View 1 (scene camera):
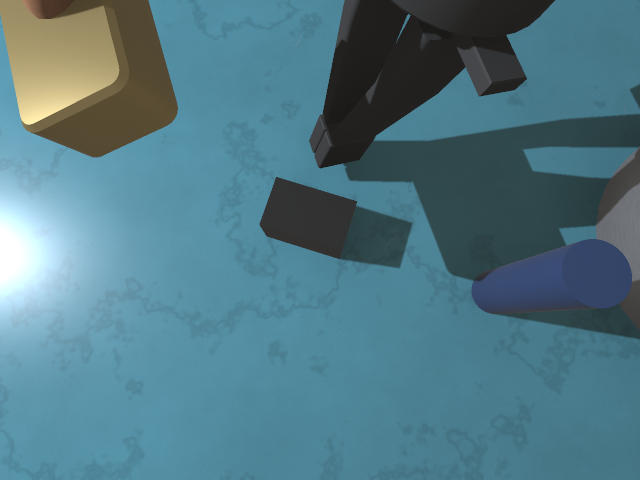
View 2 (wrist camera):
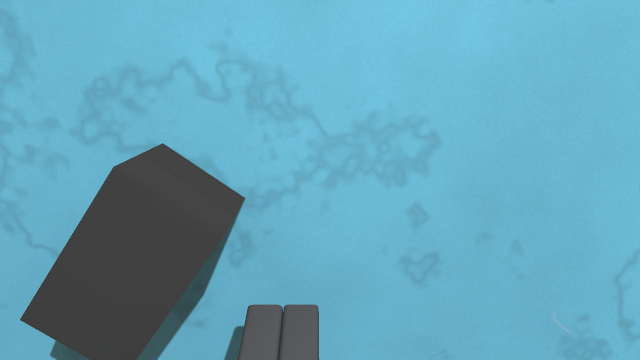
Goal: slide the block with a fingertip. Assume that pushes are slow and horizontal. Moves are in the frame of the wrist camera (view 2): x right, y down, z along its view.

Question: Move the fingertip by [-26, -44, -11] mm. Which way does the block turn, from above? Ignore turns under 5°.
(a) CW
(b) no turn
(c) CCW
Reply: c

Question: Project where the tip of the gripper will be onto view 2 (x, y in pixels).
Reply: [176, 177]

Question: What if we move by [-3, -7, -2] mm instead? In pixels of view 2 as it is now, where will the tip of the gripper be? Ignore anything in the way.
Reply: [271, 315]
